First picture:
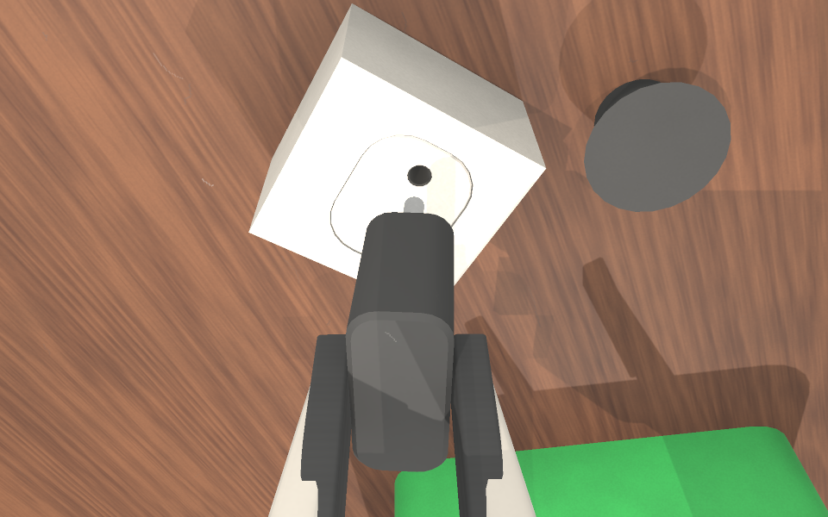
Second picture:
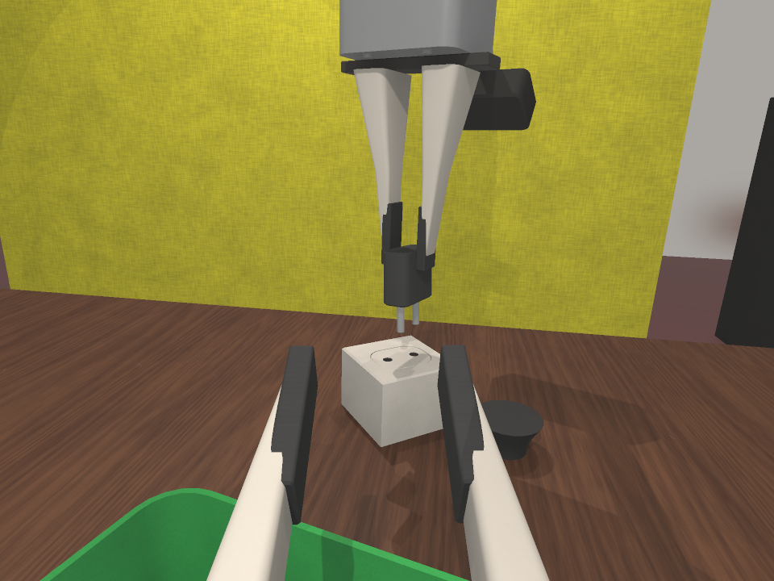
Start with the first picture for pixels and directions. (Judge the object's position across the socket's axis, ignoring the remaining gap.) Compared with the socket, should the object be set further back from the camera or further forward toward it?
Further back
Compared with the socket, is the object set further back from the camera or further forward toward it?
Further forward
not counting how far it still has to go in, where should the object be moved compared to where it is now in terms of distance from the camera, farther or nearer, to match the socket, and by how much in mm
farther, 2 mm
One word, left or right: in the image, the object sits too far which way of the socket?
right
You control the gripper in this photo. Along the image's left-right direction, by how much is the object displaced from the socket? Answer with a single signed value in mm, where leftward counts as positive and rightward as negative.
-3 mm
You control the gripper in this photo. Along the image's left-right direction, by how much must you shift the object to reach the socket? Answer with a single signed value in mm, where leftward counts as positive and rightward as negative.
+3 mm
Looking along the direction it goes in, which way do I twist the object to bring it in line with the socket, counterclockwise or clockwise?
Twist it 29.7° clockwise.
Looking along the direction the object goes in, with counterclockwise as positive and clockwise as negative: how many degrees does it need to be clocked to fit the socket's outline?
-29.7°
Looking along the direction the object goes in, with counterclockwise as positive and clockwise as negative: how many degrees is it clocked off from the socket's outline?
29.7°
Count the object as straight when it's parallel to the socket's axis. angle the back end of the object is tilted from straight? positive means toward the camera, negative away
+2.1°
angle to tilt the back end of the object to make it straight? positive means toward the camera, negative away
-2.1°
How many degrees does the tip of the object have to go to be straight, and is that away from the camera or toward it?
2.1°, toward the camera
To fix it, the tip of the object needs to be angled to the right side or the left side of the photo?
It needs to be angled to the left side.
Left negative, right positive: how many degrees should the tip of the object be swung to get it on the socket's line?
-3.7°
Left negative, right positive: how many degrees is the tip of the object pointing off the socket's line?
3.7°
